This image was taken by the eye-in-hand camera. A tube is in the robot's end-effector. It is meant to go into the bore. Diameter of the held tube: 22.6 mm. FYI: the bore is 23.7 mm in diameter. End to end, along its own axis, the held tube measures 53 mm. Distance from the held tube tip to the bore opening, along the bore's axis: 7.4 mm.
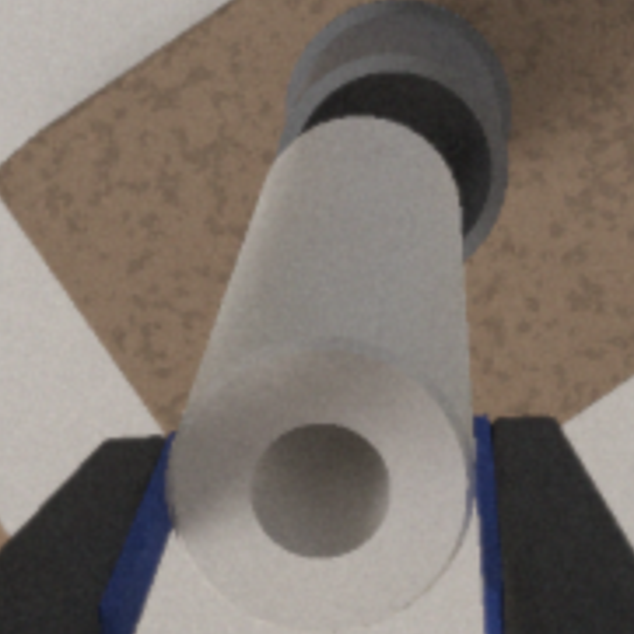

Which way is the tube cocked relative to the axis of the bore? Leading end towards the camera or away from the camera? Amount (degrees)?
towards, 3°

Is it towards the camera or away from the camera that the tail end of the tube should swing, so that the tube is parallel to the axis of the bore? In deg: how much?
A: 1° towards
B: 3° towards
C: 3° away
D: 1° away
B

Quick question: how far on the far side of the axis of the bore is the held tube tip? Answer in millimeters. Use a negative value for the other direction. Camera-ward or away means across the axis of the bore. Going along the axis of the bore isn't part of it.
3

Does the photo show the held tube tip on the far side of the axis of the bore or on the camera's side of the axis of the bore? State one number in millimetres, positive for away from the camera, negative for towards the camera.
3
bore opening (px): [392, 170]
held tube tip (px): [359, 215]
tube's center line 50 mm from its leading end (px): [323, 470]
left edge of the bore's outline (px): [293, 157]
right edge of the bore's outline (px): [490, 183]
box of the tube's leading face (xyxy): [259, 117, 459, 312]
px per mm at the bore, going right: 8.4
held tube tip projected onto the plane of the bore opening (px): [363, 194]
